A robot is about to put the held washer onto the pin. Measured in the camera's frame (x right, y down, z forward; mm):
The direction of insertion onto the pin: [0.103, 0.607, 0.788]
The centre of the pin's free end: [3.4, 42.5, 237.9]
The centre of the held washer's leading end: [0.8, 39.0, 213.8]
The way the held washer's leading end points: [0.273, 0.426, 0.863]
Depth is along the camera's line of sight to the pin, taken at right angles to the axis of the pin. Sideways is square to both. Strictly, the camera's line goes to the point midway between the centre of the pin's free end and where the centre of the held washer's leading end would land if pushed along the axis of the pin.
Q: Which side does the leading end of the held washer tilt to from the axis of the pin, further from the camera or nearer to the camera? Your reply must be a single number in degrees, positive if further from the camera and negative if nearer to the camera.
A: 9
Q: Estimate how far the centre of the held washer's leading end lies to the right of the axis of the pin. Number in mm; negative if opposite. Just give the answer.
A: -2.5
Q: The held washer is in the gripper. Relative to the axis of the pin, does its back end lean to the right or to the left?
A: left
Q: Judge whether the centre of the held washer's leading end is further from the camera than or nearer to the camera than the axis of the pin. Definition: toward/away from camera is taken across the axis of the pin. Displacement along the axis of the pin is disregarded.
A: nearer
